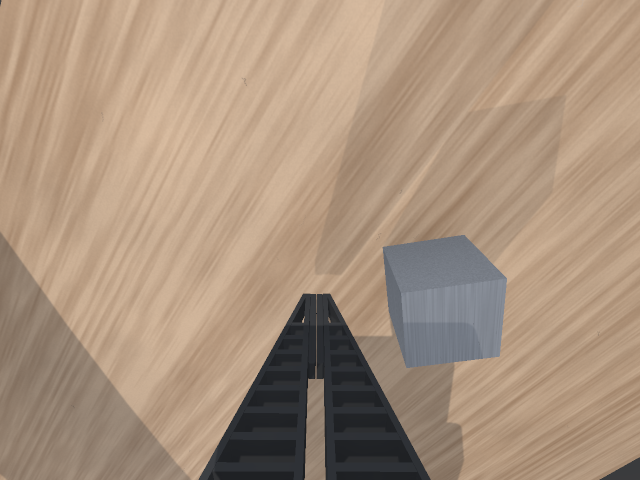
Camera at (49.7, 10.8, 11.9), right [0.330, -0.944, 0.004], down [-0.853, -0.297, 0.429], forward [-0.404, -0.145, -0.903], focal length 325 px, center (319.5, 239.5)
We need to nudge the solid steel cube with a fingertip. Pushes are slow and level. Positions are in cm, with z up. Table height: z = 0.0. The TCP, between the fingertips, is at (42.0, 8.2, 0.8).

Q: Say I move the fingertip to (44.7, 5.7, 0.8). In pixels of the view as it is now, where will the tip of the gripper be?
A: (399, 265)

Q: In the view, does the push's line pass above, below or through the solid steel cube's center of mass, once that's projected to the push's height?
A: Above it

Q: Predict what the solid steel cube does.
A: It slides, and turns clockwise by about 25° (seen from above).

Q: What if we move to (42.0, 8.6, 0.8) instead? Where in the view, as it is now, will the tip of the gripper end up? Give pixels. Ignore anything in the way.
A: (307, 298)
